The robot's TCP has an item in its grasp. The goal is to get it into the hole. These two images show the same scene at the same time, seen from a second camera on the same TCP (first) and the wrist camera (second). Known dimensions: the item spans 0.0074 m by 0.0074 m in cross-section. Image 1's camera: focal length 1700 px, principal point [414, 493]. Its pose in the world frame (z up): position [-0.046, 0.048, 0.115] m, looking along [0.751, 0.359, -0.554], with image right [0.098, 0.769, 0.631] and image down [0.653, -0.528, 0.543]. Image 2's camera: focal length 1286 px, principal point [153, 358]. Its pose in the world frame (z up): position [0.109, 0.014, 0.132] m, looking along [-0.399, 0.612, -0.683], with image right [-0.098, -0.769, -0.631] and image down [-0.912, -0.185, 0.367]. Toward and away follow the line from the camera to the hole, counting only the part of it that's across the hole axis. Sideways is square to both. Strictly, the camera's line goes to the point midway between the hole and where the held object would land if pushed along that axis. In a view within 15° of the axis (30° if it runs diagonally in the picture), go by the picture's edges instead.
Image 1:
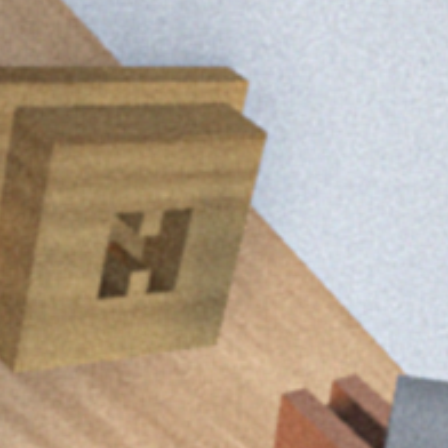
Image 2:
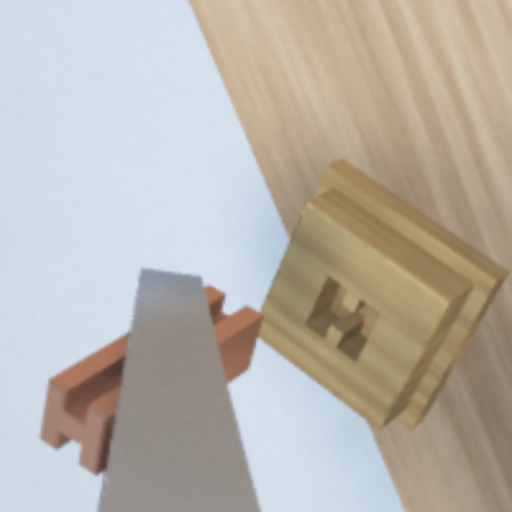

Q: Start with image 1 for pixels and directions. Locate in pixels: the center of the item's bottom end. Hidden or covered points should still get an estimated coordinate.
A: [311, 418]
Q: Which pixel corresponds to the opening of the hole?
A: [145, 253]
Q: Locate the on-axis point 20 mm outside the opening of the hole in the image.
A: [282, 370]
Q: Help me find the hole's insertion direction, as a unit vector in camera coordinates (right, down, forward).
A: [-0.63, -0.54, 0.55]
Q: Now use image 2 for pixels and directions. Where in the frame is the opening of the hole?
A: [342, 319]
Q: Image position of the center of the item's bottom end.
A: [230, 326]
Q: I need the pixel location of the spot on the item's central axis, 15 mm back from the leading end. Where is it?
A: [148, 378]
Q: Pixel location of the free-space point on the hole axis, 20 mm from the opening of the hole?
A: [247, 381]
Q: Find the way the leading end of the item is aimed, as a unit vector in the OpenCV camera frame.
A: [0.60, -0.38, 0.71]
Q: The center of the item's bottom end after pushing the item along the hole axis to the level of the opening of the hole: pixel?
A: [329, 267]
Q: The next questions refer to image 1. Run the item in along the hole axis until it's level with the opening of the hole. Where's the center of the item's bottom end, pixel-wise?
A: [174, 300]
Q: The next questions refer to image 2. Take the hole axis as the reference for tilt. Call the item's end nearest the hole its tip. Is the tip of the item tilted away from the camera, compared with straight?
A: Yes
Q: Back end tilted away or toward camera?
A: toward
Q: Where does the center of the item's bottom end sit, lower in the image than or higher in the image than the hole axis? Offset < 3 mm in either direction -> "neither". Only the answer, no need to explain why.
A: Higher
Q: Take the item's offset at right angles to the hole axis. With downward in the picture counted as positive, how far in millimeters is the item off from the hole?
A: -6.2 mm
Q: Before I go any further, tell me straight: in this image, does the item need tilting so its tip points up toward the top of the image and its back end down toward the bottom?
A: No
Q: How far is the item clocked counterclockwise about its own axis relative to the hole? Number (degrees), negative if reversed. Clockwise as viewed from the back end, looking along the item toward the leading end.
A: +8
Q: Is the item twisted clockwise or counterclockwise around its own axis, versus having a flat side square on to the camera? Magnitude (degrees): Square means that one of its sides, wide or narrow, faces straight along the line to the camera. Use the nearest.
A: Counterclockwise, 35 degrees
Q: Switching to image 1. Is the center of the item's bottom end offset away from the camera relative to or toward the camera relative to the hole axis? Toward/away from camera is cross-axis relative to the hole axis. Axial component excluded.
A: Away
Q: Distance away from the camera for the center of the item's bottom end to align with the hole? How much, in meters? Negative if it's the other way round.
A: -0.0065
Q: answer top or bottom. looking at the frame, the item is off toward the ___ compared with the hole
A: bottom
